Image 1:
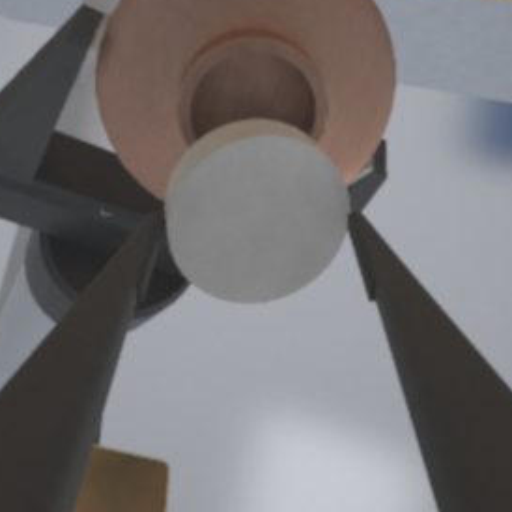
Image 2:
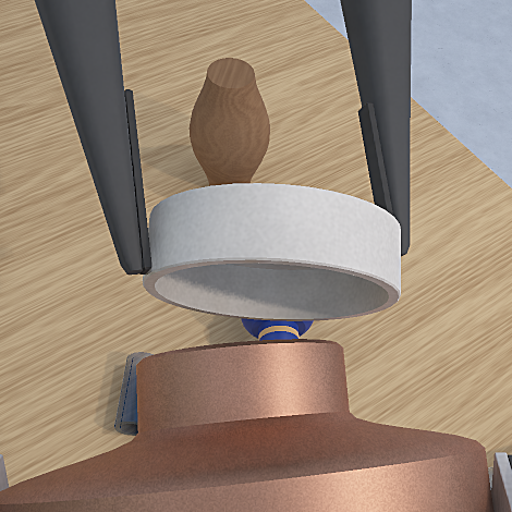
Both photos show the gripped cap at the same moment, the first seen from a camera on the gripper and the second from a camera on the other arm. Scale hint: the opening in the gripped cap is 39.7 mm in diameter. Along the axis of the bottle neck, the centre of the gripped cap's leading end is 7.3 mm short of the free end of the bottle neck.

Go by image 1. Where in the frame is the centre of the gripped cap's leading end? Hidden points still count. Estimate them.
(251, 200)

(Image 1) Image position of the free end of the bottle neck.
(253, 113)

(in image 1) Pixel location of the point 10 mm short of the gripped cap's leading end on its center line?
(260, 219)

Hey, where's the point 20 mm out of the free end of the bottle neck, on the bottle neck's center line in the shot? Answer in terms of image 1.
(259, 142)

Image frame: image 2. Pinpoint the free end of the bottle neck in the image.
(241, 354)

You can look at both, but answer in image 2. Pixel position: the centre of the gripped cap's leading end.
(273, 295)

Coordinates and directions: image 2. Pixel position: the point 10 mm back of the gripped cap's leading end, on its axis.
(276, 239)

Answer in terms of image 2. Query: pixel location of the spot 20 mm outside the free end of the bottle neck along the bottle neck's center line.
(235, 253)

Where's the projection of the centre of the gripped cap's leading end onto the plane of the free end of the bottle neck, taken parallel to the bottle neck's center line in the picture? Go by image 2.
(276, 337)

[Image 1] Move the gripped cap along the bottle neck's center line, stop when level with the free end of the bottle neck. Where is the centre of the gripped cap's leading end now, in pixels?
(249, 187)

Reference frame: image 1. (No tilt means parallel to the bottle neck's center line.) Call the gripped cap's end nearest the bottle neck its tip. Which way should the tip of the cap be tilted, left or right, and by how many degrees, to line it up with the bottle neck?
Right, 8 degrees

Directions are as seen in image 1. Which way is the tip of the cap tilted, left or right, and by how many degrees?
Left, 8 degrees

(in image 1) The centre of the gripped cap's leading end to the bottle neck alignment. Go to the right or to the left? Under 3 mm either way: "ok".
right

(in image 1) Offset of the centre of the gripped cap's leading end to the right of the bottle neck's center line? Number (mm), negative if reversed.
-4

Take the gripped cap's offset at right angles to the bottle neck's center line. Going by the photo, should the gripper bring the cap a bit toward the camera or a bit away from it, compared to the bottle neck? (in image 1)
A bit toward the camera, 20 mm.

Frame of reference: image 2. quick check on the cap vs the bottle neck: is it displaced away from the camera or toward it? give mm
toward the camera, 20 mm

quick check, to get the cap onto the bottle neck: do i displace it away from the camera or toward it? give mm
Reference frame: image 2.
away from the camera, 20 mm
